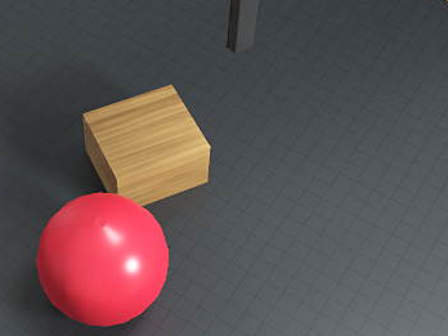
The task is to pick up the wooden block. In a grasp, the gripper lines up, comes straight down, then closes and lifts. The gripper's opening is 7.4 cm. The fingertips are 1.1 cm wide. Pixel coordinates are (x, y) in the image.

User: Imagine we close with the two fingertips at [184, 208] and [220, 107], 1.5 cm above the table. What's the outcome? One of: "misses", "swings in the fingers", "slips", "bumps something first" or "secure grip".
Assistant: slips
